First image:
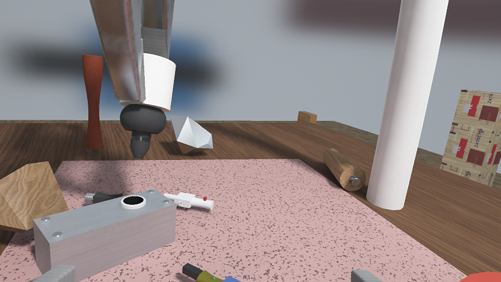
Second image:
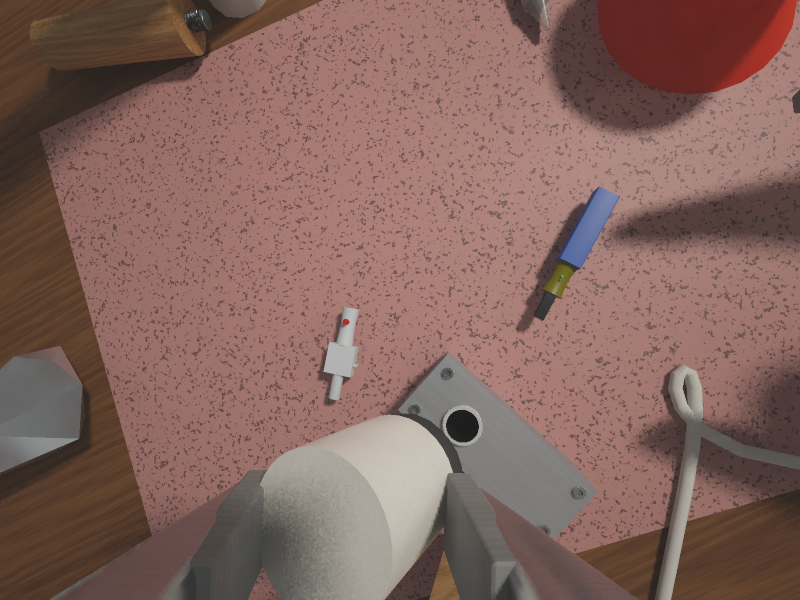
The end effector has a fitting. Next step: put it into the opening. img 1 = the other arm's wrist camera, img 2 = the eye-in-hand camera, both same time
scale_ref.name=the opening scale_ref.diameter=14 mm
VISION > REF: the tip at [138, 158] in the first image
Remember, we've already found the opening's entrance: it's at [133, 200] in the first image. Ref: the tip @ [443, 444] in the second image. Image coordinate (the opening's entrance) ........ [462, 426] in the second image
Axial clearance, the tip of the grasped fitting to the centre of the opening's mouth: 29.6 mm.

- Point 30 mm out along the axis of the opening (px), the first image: [133, 161]
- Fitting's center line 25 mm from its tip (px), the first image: [142, 124]
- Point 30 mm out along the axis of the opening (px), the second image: [463, 446]
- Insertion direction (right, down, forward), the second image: [0.13, 0.06, 0.99]
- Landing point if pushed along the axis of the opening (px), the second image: [445, 424]
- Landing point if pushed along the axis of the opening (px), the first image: [137, 196]

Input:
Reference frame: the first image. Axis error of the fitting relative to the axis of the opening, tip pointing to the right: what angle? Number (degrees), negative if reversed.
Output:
-7

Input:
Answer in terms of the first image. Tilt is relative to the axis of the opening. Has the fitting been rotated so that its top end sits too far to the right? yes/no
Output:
yes

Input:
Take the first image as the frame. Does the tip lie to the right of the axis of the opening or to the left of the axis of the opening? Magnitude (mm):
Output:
3 mm right

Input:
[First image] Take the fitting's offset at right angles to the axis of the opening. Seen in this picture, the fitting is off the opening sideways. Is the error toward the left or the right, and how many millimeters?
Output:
Toward the right, 3 mm

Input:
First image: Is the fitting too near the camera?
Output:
No

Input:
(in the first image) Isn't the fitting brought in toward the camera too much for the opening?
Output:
No

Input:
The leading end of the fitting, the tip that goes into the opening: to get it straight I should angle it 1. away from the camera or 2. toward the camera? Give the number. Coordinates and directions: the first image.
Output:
1

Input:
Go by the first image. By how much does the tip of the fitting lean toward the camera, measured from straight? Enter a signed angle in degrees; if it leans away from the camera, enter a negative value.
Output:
18°

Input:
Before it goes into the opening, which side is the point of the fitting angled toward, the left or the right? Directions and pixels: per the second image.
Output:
It's angled toward the right.

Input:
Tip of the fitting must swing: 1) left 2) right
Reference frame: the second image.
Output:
1

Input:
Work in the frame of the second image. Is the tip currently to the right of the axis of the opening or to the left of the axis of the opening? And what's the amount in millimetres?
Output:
7 mm left

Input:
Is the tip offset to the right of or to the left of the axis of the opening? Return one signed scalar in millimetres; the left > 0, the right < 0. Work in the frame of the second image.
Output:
+7
